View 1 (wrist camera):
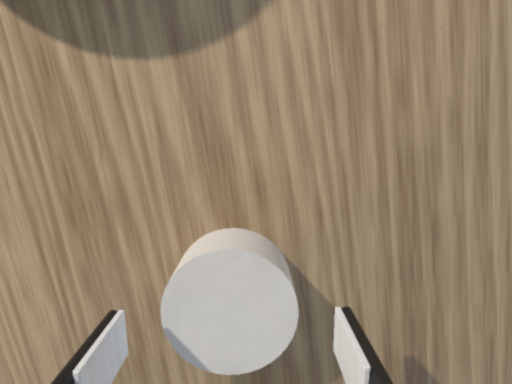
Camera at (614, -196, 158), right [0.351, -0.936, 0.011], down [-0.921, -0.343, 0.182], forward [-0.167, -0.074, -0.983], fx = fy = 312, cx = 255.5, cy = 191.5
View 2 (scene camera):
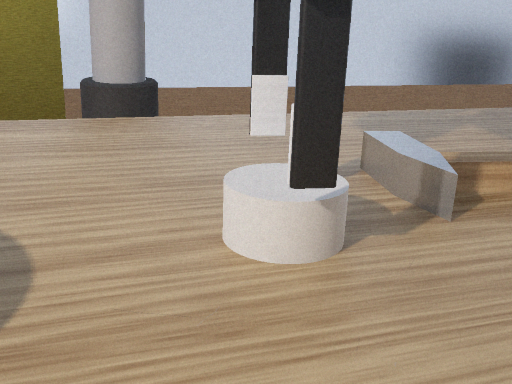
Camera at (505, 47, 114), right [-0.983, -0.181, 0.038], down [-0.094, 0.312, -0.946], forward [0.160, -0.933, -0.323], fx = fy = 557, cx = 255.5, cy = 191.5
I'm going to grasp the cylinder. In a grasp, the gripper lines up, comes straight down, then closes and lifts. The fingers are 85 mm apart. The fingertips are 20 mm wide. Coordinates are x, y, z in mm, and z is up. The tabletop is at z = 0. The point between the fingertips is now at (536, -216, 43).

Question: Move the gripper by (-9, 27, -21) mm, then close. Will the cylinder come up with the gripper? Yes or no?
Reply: No

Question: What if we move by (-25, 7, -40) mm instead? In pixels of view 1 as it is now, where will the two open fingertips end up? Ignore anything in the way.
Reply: (129, 320) and (284, 318)

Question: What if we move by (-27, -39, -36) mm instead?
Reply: (207, 355) and (363, 352)

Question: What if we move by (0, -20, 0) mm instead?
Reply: (173, 346) and (378, 343)

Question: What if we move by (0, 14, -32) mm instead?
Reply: (124, 283) and (292, 281)

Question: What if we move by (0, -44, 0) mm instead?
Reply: (228, 364) and (429, 360)

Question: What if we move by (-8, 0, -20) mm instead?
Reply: (138, 319) and (317, 316)

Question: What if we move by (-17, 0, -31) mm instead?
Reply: (141, 322) and (305, 320)
